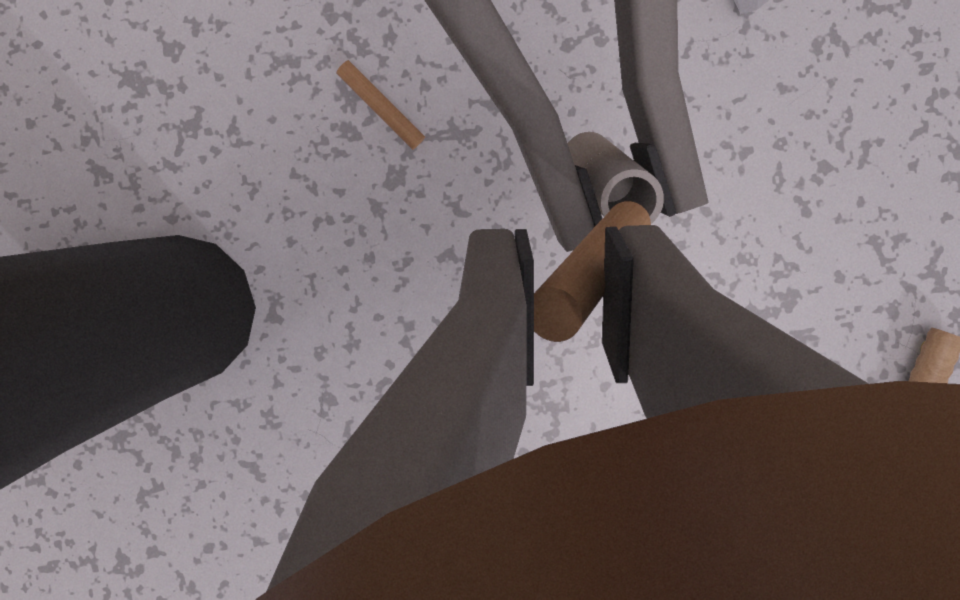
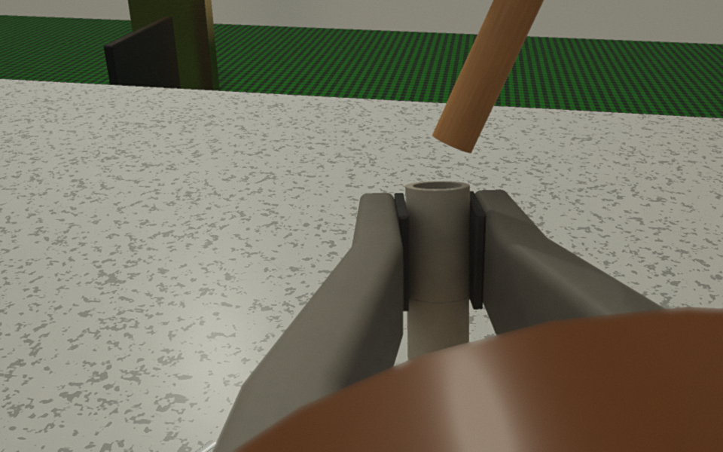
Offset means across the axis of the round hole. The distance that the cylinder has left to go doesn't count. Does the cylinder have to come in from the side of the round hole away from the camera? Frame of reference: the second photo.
Yes

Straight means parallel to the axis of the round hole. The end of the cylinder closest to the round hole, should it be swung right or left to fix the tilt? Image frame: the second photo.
It should be swung right.

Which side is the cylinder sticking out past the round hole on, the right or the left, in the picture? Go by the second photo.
right

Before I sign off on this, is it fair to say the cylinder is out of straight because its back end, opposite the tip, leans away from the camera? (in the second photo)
No
